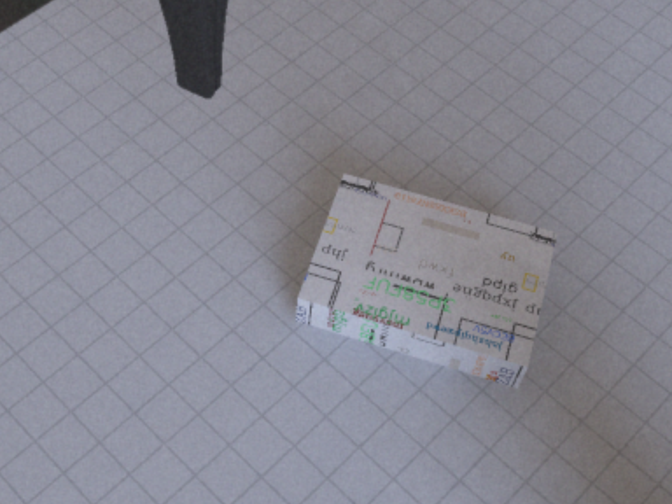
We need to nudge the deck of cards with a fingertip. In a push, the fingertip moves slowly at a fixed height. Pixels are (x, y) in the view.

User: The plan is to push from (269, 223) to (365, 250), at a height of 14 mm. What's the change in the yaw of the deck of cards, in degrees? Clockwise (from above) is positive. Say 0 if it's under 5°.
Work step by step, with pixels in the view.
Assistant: In the view, it goes mostly right.
The center of mass is at (427, 276). Projected to the push's height, it's at (428, 270).
The push's line passes through the center of mass.
Pushing right, through the center of mass, slides it with almost no turn.
Answer: 0
